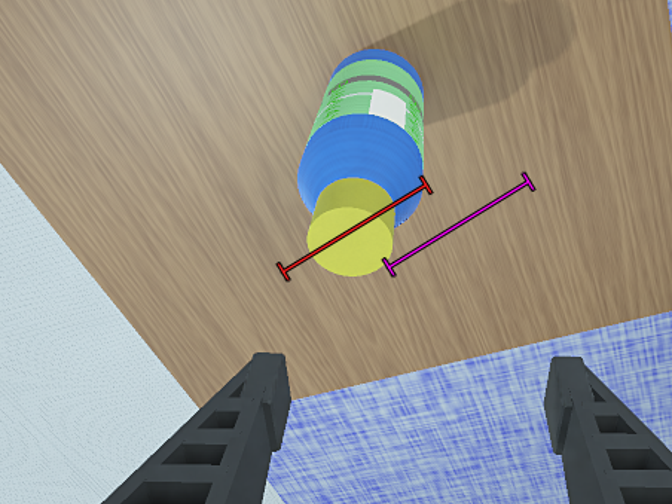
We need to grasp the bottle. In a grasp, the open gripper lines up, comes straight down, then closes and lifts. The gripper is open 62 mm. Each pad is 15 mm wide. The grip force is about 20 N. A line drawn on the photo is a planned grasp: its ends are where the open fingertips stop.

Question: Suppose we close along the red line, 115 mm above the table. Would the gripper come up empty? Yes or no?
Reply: No
